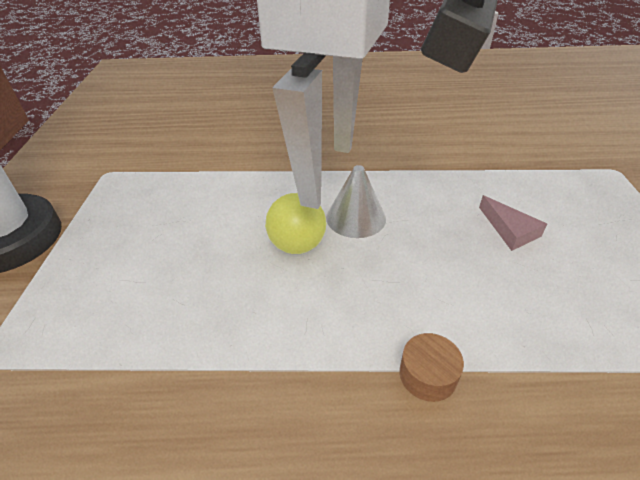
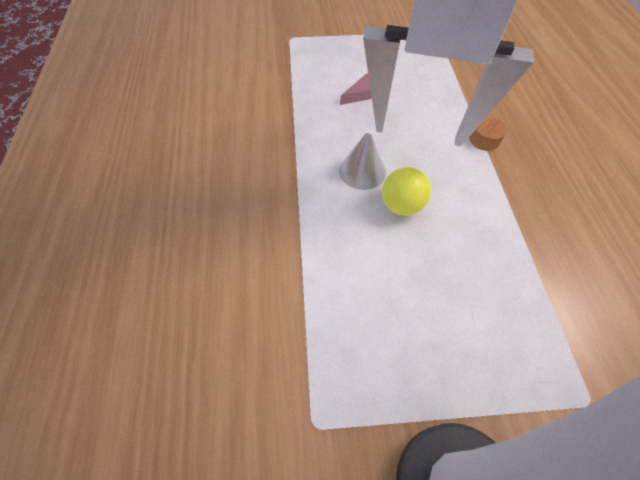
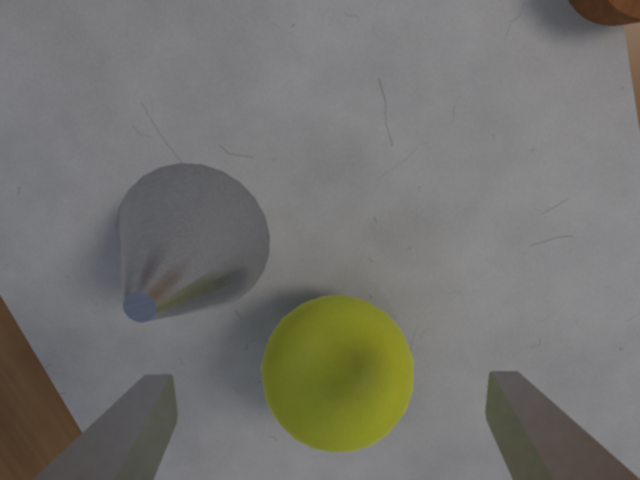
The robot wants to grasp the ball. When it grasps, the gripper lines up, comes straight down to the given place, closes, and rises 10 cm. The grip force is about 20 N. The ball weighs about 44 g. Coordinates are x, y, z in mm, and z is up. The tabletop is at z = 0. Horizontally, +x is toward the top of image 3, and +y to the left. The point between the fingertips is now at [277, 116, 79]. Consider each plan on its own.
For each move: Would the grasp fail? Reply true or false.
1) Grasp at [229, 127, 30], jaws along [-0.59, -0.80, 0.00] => true
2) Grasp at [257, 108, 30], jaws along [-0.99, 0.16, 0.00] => false
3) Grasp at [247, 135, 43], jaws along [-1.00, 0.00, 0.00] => true
